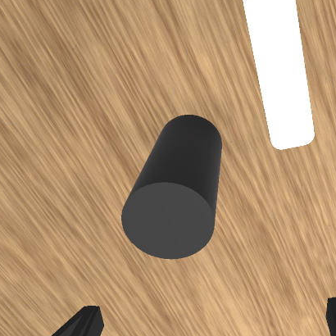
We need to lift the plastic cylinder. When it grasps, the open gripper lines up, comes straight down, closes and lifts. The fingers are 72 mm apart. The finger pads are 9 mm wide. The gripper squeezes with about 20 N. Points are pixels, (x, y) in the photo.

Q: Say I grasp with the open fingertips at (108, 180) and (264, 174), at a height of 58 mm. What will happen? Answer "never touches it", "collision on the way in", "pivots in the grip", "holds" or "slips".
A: holds
